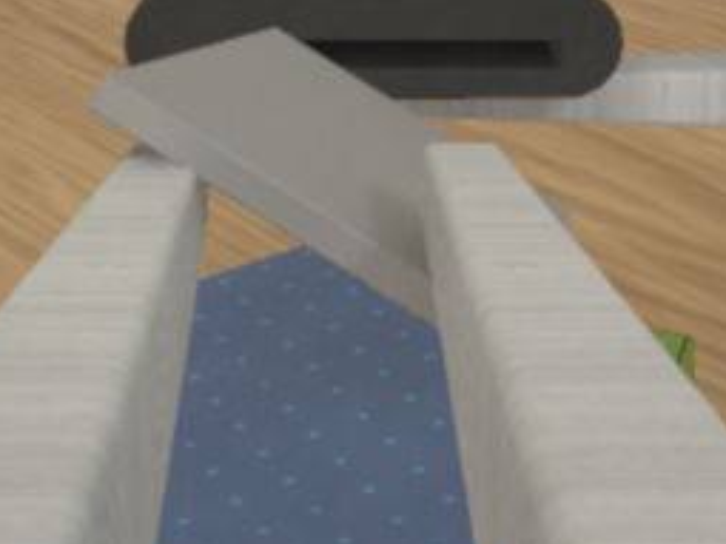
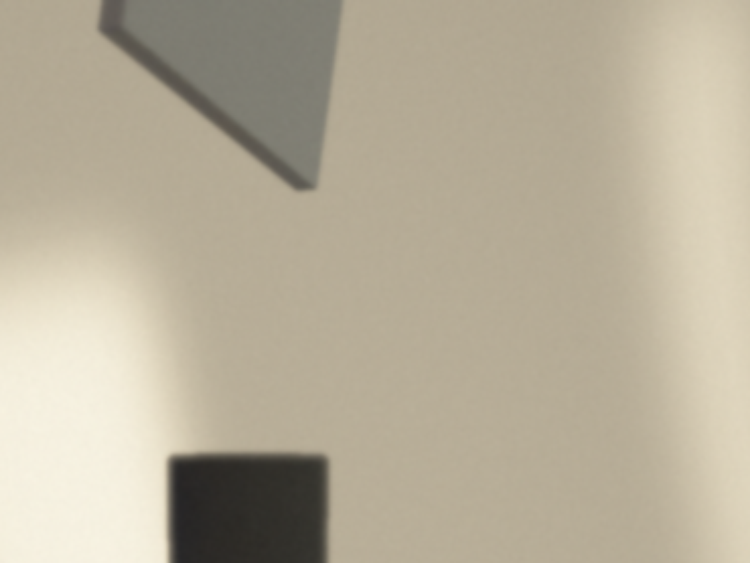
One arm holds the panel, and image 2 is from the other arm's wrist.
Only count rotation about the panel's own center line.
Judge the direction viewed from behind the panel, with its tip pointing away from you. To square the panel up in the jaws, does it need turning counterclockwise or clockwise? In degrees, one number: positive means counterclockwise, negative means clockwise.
31.5

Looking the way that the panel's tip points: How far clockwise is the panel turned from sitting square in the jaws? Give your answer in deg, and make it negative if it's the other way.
31.5

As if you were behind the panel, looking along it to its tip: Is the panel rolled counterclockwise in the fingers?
no
